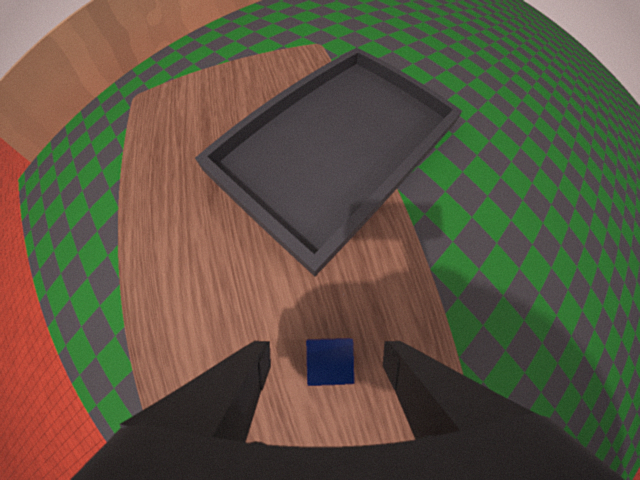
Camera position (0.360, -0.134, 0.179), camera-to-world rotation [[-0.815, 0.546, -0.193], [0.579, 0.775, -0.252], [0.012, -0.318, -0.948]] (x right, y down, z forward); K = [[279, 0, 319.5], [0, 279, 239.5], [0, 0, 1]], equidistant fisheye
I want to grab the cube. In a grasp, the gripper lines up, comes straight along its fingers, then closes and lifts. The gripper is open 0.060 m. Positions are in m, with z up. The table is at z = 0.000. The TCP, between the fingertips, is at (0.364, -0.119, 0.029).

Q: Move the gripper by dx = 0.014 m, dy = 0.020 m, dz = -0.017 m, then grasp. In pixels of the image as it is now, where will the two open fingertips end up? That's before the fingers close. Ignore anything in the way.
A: (275, 391) and (377, 390)

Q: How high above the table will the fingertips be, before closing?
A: 0.012 m

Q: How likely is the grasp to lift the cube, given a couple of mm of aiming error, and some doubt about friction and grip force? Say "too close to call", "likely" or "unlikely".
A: unlikely
